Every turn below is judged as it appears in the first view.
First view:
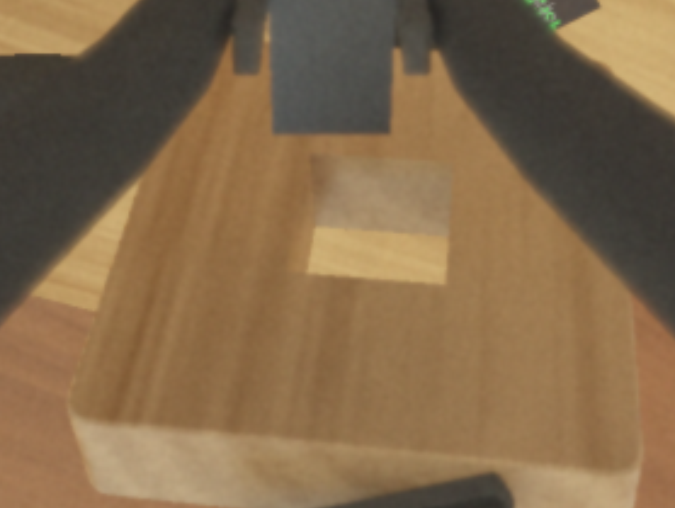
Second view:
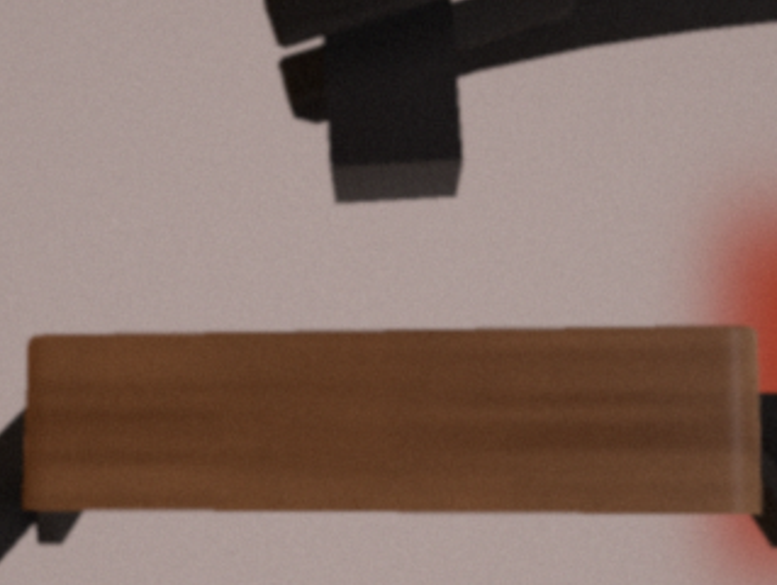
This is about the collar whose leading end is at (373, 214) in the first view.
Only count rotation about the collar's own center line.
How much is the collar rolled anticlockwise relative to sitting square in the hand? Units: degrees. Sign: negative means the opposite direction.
-6
